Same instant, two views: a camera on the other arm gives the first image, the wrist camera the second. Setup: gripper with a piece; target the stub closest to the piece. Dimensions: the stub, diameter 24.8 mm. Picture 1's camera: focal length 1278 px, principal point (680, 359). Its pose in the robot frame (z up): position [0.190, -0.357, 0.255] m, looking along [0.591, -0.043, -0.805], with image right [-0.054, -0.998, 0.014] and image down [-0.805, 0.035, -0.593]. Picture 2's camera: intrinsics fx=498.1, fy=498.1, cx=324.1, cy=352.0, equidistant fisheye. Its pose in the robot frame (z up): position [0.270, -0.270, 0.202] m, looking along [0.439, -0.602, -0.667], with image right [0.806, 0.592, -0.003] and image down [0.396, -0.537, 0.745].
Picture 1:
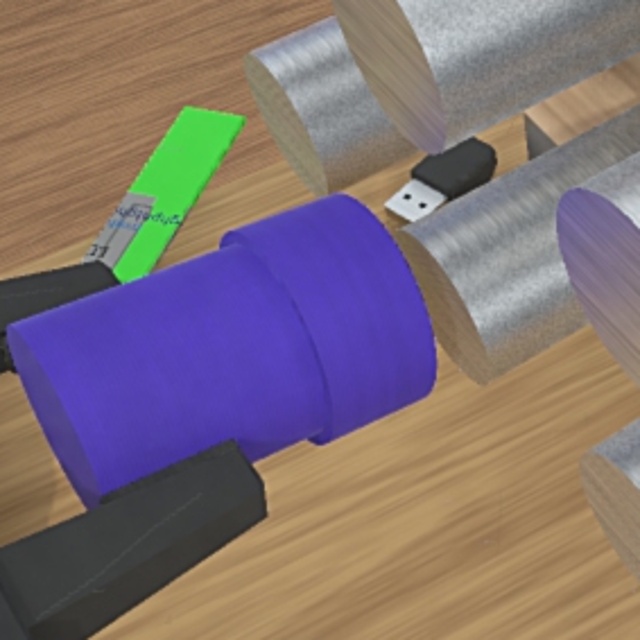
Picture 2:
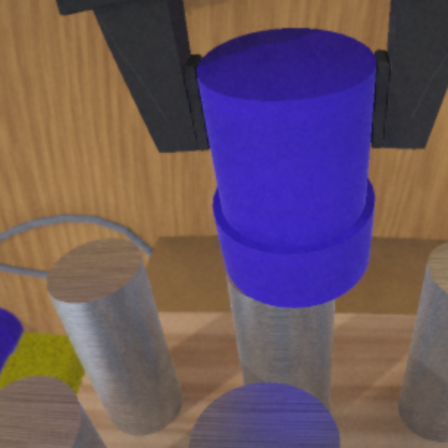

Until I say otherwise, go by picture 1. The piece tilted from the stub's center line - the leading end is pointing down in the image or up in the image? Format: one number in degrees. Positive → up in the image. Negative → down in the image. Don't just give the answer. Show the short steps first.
Leading end at (378, 298)
30 mm back along its center line: (165, 385)
If it were straight, that would be at (172, 409)
The difference has a component of 24.0 px up in the image
At about 8.05 px/mm, that's 24.0 / 8.05 = 3.0 mm
Its tail end leans asin(3.0 / 30) = 6° that way, so its leading end points down in the image
Answer: -6
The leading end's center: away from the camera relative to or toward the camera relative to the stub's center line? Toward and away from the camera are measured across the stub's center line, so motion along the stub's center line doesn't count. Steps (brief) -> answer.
Picture 1: leading end at (378, 298), stub at (441, 308)
Picture 2: leading end at (296, 250), stub at (281, 265)
Let g be the gap along the axis, d the offset away from picture 1's camera, and s the offset downward in picture 1
s ≈ -5.5 mm
In picture 1 it looks 6.7 mm out along the axis: 0.97 g + 0.24 d = 6.7
In picture 2 it looks 3.4 mm across the axis (right is positive): 0.69 d - 0.72 s = 3.4
Solving: g = 7.1 mm, d = -0.8 mm
Answer: toward
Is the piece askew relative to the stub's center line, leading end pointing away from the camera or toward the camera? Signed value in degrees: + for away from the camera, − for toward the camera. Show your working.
If it were straight, the piece would be seen about 78° from end-on
It's seen about 69° from end-on
Its tail end leans 78 - 69 = 9° toward the camera, so its leading end points away from the camera
Answer: 9
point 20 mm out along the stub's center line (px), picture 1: (313, 380)
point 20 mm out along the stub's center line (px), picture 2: (277, 187)
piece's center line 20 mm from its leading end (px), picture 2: (292, 175)
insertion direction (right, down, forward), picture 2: [-0.02, 0.67, 0.74]
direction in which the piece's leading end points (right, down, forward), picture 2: [0.00, 0.52, 0.85]
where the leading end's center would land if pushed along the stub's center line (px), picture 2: (297, 276)
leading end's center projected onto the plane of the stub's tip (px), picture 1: (422, 274)
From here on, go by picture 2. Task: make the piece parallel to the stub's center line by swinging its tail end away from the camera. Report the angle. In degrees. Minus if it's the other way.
10
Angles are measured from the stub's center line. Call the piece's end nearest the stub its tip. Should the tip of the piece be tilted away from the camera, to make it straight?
No
